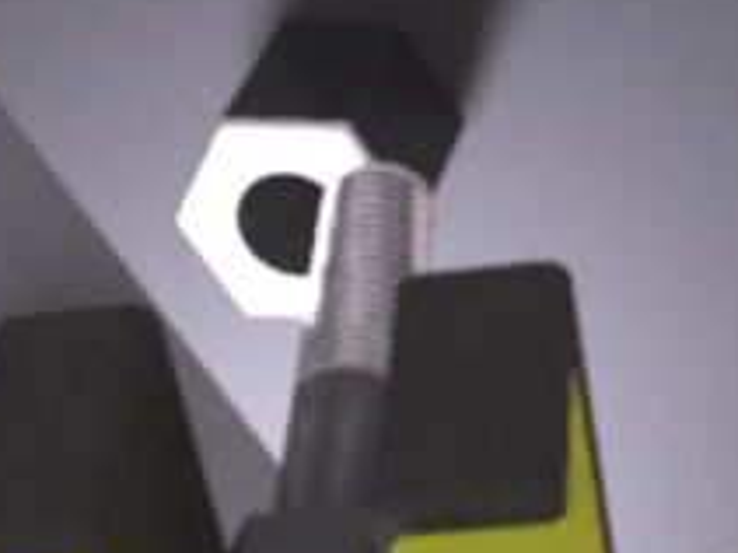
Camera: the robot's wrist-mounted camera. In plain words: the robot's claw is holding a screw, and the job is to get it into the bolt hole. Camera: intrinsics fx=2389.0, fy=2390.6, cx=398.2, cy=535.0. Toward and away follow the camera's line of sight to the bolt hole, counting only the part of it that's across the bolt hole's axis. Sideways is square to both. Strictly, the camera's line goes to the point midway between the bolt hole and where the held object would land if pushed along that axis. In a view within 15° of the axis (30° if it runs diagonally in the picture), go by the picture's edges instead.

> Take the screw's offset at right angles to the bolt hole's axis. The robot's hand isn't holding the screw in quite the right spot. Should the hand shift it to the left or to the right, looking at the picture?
It should shift it to the left.
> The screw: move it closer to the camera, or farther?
Farther
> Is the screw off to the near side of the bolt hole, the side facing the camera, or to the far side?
near
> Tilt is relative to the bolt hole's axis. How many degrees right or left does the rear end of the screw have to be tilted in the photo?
10° left.
